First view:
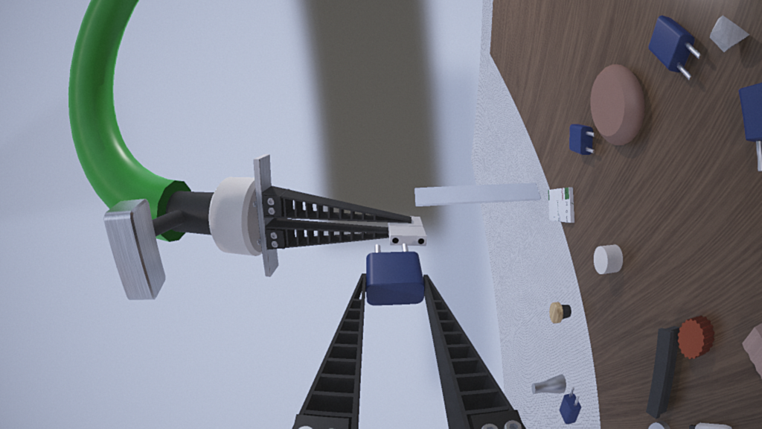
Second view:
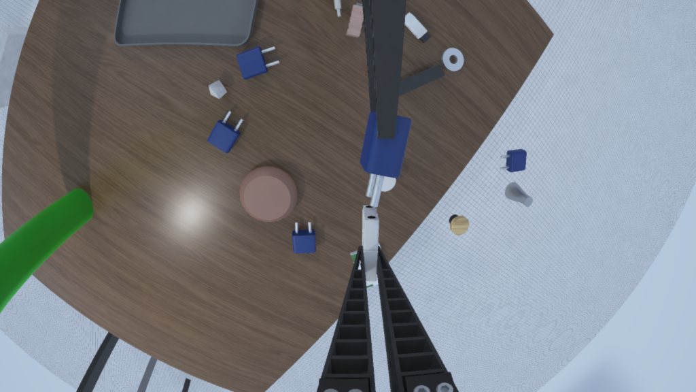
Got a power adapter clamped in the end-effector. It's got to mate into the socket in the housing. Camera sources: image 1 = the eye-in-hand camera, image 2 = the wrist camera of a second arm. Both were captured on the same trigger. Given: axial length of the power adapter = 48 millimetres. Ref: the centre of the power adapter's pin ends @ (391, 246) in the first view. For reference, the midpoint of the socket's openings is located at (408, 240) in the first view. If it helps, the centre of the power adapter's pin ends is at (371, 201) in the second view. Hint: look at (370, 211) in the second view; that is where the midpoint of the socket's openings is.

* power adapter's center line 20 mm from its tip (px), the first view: (392, 264)
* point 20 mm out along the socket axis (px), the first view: (410, 253)
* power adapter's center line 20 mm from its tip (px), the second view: (378, 166)
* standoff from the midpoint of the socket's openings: 11 mm
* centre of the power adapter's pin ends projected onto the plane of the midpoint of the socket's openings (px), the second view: (370, 219)
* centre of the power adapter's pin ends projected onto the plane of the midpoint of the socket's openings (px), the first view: (390, 239)
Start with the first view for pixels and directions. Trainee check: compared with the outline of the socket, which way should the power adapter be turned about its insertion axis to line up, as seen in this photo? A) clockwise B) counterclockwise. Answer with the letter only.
A
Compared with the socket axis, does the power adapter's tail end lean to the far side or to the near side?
far side
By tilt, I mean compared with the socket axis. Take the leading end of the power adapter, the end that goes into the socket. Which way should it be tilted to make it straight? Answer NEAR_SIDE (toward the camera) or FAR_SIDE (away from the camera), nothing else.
FAR_SIDE
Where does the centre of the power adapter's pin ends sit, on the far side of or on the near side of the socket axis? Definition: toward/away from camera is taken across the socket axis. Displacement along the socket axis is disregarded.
near side
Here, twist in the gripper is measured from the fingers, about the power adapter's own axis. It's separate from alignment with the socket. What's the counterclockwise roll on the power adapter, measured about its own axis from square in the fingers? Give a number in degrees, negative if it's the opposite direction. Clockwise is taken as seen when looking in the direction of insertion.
3
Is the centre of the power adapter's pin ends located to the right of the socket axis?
no
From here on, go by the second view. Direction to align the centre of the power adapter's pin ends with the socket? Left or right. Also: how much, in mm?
0 mm
